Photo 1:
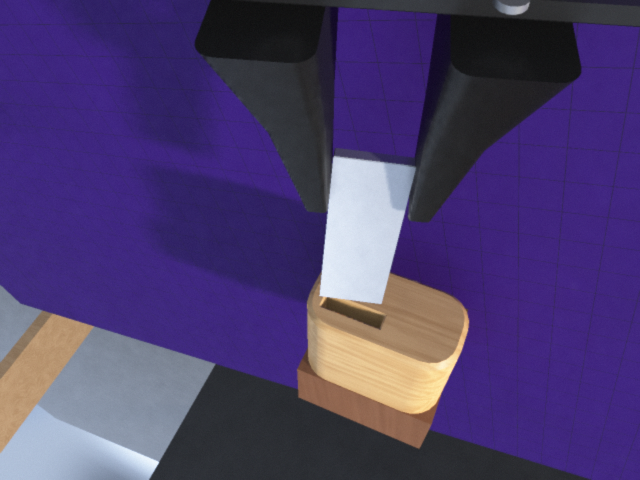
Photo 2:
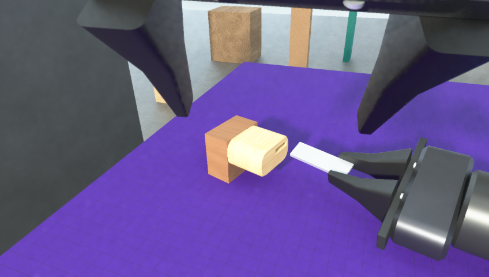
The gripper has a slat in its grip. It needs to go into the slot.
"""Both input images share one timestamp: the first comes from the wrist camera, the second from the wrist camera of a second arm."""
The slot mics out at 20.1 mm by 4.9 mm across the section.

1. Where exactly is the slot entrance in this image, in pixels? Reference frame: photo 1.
(352, 310)
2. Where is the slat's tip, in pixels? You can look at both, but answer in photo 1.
(350, 295)
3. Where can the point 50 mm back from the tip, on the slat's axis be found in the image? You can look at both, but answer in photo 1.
(371, 175)
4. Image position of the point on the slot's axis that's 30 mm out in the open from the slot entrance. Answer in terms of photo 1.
(358, 258)
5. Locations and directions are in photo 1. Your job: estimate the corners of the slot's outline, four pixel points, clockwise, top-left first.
(327, 293), (384, 315), (379, 328), (321, 305)
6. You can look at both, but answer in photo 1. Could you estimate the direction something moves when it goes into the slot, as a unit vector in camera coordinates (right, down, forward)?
[-0.01, 0.58, 0.81]
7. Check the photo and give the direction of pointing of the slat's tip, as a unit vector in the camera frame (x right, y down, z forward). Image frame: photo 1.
[-0.05, 0.63, 0.78]
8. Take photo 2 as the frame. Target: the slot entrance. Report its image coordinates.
(281, 147)
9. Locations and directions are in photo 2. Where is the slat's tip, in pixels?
(294, 148)
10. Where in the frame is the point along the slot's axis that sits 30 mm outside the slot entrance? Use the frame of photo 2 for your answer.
(307, 156)
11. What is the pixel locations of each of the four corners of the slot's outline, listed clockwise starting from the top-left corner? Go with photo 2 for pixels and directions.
(275, 149), (286, 141), (286, 145), (275, 153)
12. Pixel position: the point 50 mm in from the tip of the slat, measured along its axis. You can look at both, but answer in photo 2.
(343, 169)
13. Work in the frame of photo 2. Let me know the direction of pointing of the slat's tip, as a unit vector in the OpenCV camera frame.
[-0.79, -0.35, 0.51]
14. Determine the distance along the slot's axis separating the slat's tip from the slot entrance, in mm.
15.6 mm
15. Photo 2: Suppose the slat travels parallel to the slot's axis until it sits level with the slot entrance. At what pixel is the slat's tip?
(281, 144)
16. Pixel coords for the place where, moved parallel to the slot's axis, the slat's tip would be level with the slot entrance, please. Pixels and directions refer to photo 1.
(348, 320)
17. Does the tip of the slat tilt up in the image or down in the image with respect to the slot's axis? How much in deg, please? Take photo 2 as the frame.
Up, 4°
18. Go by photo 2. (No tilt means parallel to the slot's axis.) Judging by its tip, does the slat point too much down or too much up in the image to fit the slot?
up
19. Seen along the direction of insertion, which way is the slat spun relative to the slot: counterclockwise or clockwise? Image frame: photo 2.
It's spun counterclockwise.
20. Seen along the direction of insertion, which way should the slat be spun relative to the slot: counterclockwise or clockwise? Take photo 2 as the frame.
It should be spun clockwise.
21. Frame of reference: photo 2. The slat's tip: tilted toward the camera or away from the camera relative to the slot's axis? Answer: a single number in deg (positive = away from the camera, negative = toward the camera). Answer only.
-1
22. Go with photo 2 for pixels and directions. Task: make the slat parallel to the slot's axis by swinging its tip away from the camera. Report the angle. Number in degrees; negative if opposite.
1
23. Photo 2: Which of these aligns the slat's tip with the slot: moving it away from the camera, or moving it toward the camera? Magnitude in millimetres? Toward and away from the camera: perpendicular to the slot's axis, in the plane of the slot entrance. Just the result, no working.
Away, 2.4 mm
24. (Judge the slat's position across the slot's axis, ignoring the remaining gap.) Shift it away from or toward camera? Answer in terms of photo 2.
Away
